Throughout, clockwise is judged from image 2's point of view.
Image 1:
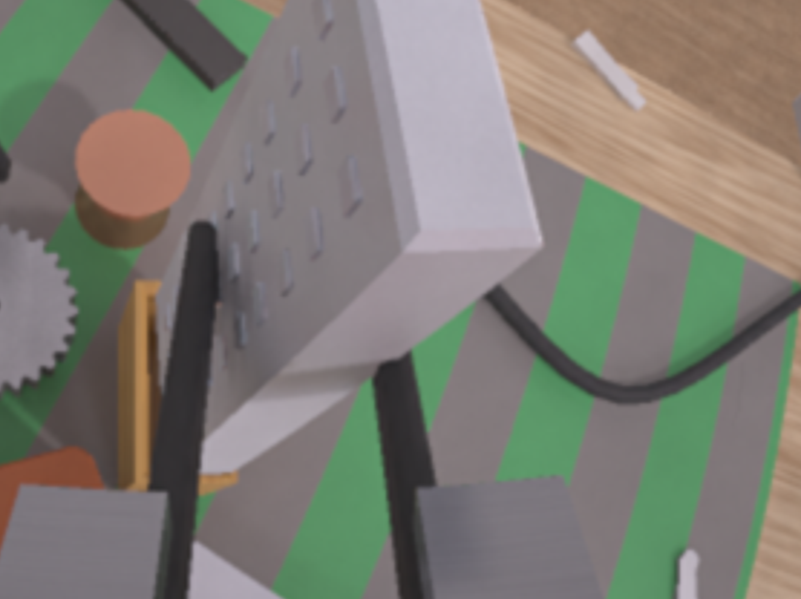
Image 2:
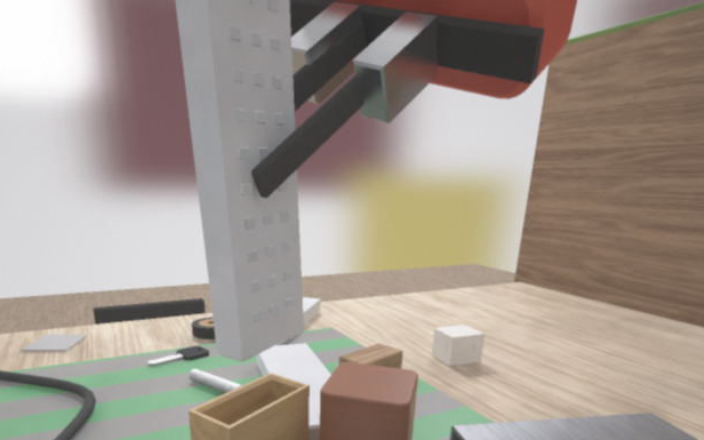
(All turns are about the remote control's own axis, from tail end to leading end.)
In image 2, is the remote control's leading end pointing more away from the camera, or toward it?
Away
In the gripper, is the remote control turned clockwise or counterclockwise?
Counterclockwise
